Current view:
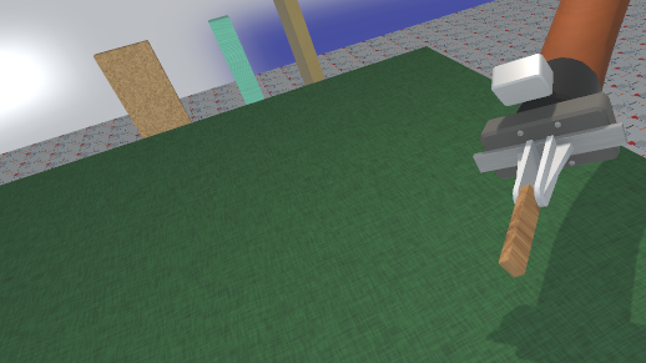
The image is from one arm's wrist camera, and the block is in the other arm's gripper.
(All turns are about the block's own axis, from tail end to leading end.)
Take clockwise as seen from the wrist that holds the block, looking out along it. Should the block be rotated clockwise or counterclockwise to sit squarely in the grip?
Counterclockwise
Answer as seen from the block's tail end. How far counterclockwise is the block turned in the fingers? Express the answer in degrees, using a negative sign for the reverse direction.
-17
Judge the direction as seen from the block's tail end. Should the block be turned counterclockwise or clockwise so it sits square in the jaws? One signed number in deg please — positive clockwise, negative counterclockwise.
-17
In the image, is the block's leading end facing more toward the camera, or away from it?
Toward
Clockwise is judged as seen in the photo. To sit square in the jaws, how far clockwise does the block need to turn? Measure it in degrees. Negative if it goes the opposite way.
17
